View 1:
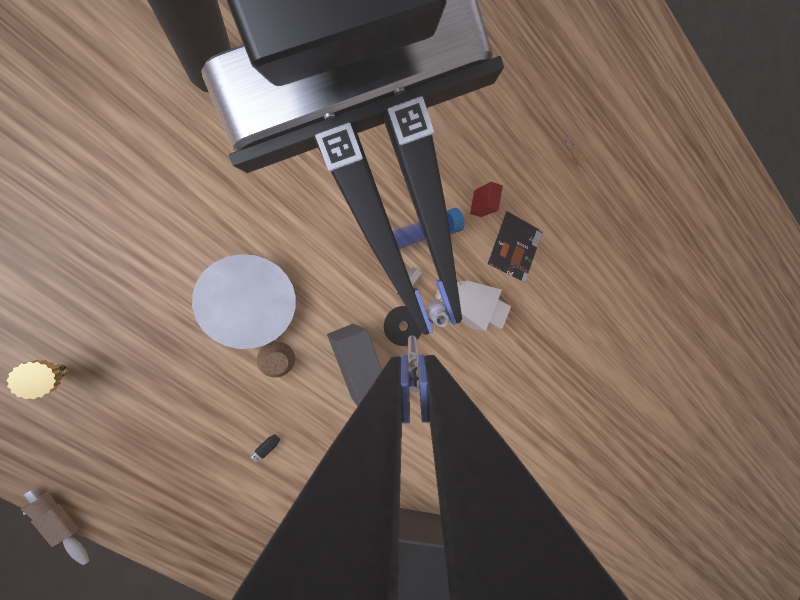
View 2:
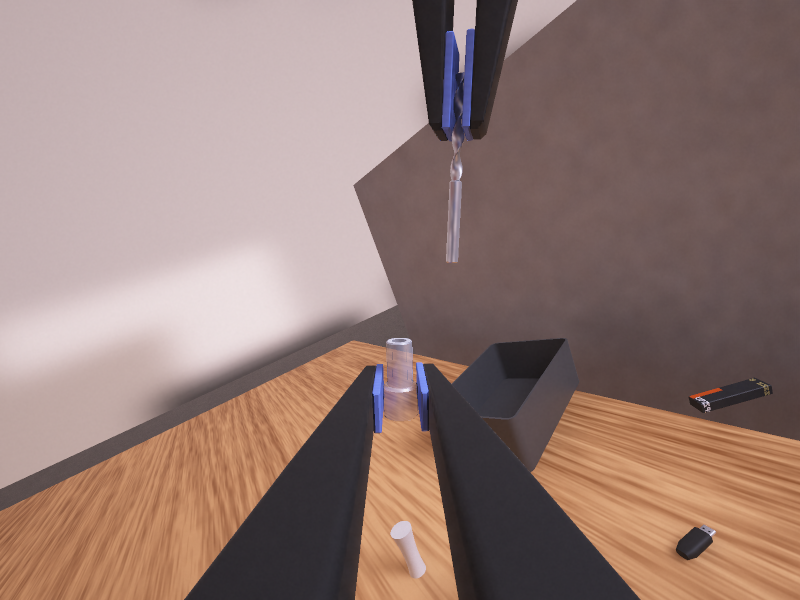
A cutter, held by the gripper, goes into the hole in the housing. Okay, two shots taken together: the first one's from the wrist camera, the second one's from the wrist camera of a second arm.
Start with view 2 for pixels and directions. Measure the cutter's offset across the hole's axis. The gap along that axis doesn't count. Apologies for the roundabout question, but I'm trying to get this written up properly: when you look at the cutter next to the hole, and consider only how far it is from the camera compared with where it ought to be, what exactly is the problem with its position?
It's too close to the camera
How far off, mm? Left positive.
-16.1 mm
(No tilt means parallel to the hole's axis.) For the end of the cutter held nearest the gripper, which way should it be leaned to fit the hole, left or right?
left
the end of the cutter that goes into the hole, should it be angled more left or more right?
right
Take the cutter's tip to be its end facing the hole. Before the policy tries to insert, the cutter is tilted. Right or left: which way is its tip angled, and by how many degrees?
Left, 3 degrees
